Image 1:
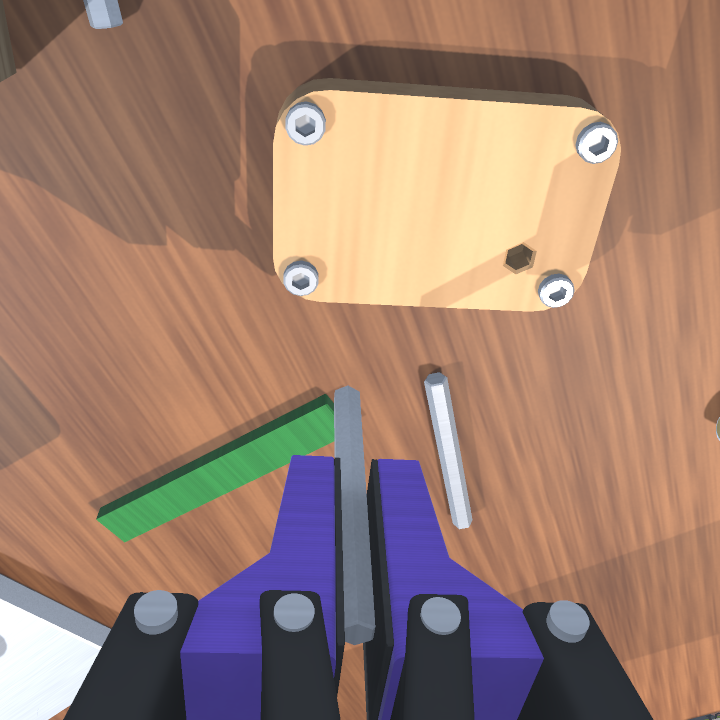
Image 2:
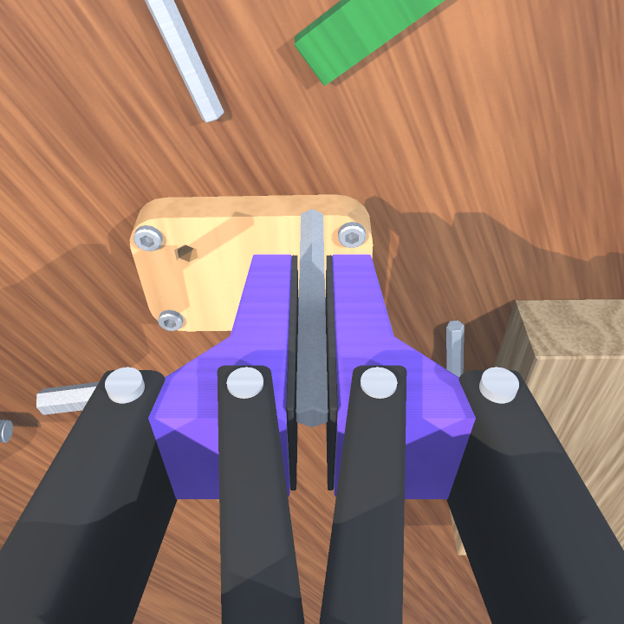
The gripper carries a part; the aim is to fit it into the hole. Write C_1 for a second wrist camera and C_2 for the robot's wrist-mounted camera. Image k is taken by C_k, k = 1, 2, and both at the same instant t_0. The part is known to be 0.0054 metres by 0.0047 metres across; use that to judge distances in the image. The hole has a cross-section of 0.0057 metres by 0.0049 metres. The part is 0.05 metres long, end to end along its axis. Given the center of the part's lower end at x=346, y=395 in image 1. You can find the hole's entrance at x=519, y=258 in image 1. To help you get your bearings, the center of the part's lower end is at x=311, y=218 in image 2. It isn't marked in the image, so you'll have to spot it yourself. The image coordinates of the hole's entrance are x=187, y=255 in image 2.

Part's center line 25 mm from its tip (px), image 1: x=350, y=491
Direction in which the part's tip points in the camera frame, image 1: [-0.04, -0.57, 0.82]
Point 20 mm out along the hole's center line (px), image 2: x=174, y=309
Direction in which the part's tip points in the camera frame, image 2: [0.00, -0.71, 0.71]
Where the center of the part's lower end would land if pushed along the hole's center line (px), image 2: x=311, y=176
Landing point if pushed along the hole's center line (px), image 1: x=344, y=348
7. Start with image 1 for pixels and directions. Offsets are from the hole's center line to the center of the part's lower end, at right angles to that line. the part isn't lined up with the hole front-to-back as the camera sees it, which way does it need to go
forward, toward the camera
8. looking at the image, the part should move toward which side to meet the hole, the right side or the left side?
the right side
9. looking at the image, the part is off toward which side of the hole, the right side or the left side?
the left side
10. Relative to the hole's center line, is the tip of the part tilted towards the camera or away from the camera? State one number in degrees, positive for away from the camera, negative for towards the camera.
0
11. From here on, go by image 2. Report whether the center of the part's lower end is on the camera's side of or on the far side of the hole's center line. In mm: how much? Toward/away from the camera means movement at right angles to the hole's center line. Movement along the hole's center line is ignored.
28.9 mm to the camera's side
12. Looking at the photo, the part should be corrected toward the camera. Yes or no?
No
